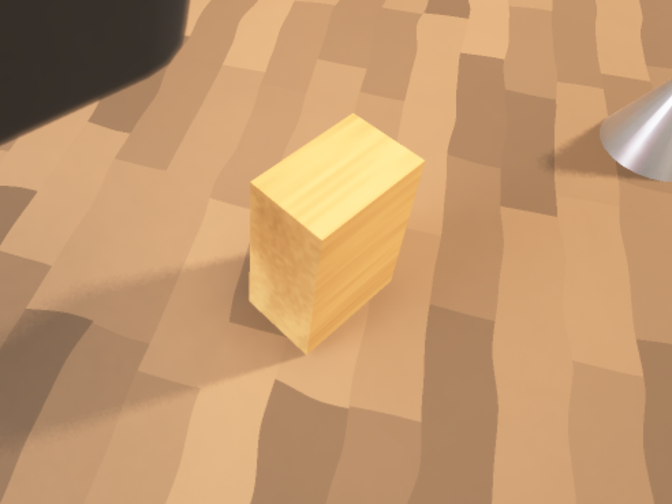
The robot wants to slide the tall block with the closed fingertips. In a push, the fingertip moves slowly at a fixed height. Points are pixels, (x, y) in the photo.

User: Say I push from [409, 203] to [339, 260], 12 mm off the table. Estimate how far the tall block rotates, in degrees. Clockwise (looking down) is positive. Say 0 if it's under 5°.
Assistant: 0
